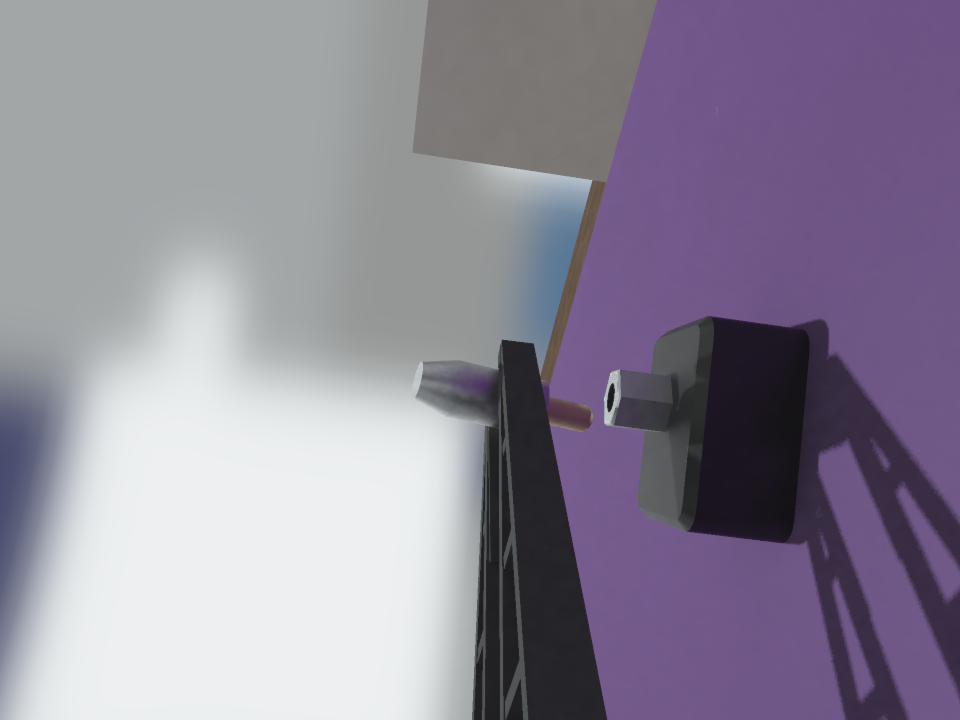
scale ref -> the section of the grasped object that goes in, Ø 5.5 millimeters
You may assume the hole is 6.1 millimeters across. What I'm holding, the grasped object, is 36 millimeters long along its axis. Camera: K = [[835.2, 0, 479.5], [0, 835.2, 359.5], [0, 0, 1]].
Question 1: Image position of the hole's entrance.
(611, 397)
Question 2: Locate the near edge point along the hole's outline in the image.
(614, 397)
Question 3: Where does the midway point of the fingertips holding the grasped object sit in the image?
(508, 380)
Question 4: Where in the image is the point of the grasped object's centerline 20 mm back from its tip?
(495, 398)
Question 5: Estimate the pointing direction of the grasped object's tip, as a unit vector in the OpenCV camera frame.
[0.94, 0.23, 0.25]
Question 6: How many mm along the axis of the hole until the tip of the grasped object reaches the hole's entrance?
4.8 mm
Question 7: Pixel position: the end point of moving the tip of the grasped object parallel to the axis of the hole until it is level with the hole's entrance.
(611, 422)
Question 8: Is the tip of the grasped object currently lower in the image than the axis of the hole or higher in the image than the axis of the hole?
lower
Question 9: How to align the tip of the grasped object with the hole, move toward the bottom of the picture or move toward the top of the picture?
up
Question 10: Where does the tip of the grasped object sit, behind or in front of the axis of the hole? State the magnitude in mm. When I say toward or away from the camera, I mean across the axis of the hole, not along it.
3.3 mm in front
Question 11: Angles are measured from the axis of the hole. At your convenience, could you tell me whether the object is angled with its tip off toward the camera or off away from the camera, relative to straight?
Away
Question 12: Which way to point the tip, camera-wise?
Toward the camera.
